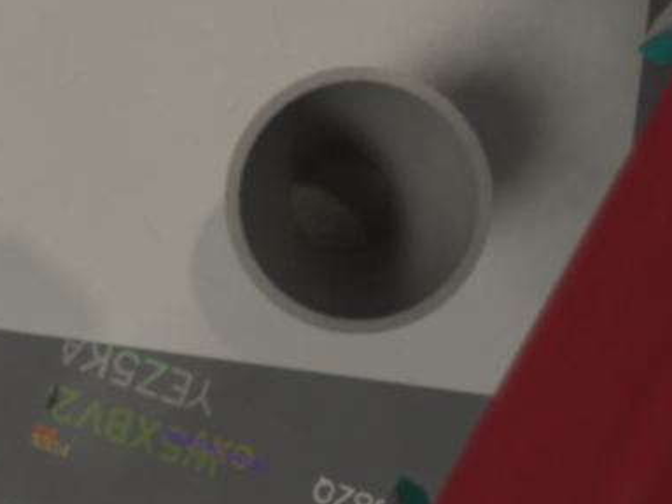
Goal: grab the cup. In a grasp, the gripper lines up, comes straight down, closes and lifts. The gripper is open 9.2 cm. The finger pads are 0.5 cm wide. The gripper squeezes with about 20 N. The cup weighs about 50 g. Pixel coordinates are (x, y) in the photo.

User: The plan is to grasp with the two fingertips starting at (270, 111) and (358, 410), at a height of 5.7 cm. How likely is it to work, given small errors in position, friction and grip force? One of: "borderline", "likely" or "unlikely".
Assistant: borderline
